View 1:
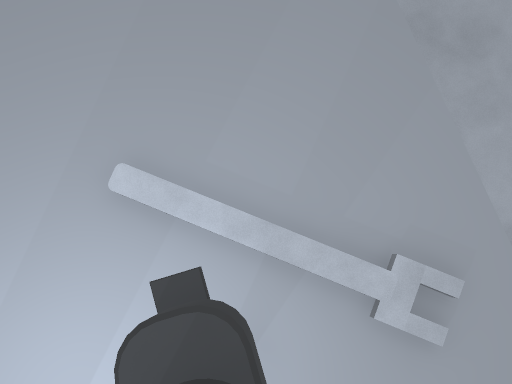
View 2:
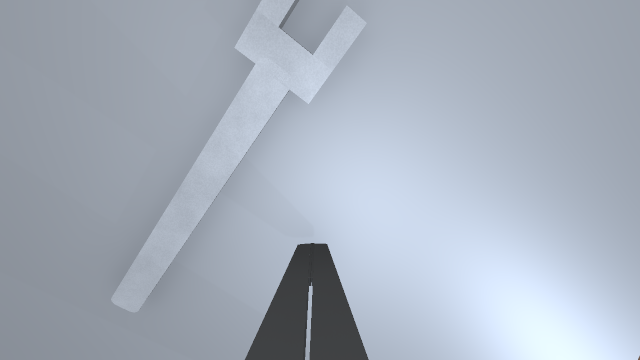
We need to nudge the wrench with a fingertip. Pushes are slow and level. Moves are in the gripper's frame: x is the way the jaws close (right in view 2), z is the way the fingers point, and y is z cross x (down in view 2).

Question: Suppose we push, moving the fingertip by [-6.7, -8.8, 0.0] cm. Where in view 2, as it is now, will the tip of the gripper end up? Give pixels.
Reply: [186, 119]

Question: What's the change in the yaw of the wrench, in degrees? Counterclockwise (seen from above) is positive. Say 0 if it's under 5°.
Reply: 10
